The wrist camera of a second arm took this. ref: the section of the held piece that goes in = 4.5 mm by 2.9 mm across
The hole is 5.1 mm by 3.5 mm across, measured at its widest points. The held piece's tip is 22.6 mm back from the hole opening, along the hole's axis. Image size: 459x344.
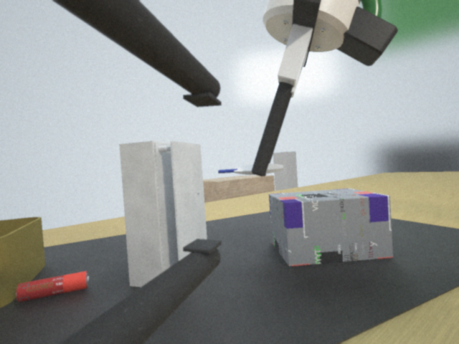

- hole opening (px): [198, 194]
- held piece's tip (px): [218, 171]
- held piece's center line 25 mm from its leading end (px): [244, 169]
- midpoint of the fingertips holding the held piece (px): [258, 174]
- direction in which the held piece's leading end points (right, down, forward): [-0.98, 0.06, 0.20]
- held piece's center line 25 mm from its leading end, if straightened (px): [244, 170]
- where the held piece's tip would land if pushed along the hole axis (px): [196, 172]

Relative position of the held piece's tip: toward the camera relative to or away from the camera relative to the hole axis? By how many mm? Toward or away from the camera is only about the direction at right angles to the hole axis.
Hard to tell from this view: probably between 10.0 mm toward and 0.0 mm. I'd look again from closer, or from another side.

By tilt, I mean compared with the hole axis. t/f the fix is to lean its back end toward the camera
true

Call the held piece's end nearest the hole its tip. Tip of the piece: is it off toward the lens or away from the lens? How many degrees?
Toward the lens, 6°

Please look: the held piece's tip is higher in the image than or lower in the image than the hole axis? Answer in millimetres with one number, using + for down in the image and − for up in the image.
-21.4

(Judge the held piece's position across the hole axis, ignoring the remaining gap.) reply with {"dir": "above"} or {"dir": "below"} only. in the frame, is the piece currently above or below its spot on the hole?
{"dir": "above"}
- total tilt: 6°
